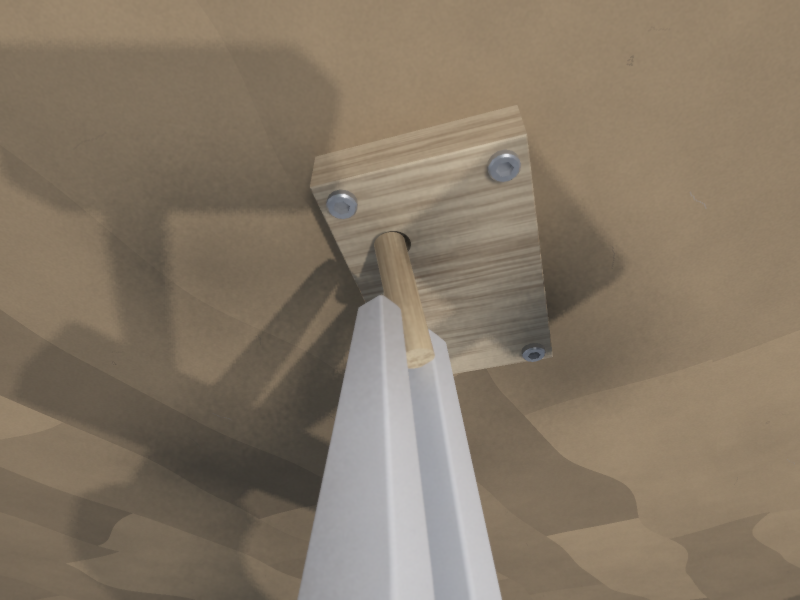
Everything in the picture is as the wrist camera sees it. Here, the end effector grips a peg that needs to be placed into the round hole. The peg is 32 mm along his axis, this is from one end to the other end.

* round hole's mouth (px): (393, 244)
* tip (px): (389, 243)
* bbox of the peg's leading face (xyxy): [374, 232, 404, 254]
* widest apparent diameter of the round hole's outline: 35 px
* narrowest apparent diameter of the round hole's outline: 26 px
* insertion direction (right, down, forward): [-0.01, -0.73, 0.69]
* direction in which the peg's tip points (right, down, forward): [-0.19, -0.78, 0.60]
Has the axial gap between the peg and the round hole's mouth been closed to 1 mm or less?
yes
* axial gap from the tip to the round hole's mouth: 1 mm
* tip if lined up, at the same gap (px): (393, 246)
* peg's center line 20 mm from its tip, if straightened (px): (388, 305)
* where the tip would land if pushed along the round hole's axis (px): (389, 240)
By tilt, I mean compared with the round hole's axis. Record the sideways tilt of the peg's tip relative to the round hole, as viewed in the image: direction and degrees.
Left, 10°
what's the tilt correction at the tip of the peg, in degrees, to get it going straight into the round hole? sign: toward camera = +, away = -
-5°
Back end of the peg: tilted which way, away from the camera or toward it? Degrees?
Away from the camera, 5°
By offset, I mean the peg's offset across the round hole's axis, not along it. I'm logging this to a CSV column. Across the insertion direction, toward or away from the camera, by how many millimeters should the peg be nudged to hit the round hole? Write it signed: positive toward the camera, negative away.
-1
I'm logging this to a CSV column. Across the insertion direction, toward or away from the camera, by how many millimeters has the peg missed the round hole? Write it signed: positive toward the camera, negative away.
1
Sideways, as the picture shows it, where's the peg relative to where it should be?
Too far left
